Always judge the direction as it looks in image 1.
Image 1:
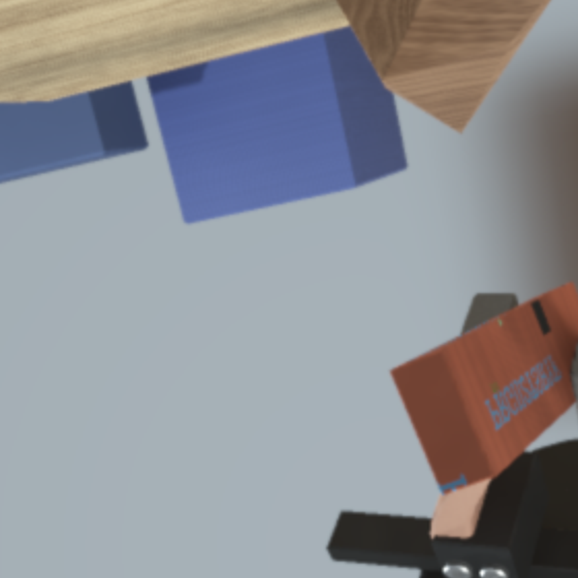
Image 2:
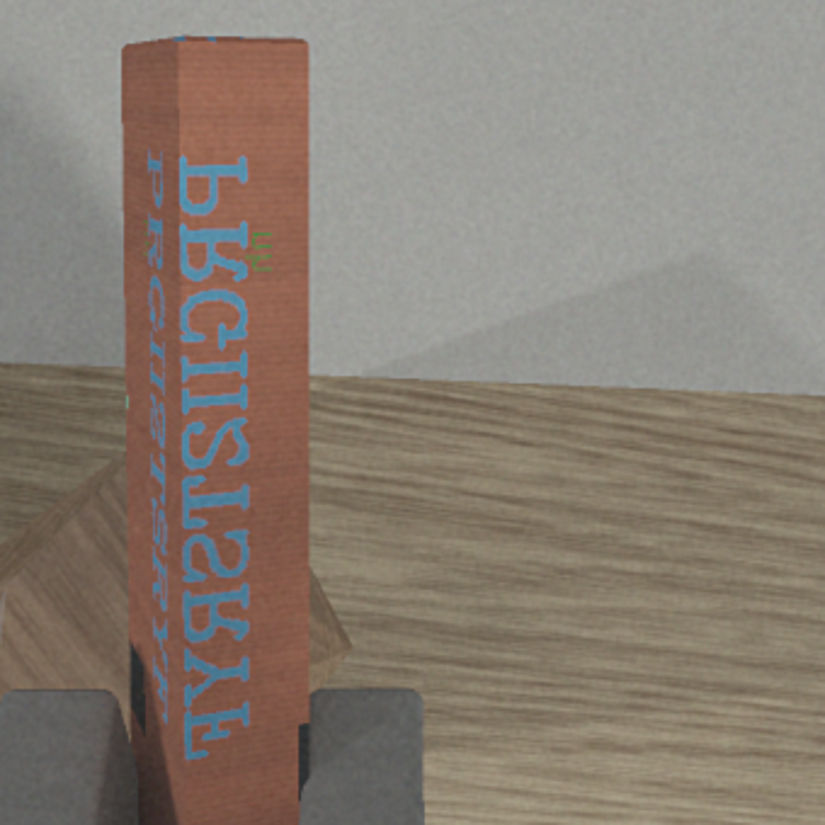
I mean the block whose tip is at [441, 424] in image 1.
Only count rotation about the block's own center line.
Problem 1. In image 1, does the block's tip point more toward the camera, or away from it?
Toward
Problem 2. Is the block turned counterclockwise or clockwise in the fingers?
Counterclockwise
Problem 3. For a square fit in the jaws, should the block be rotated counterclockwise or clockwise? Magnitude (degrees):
Clockwise, 23°
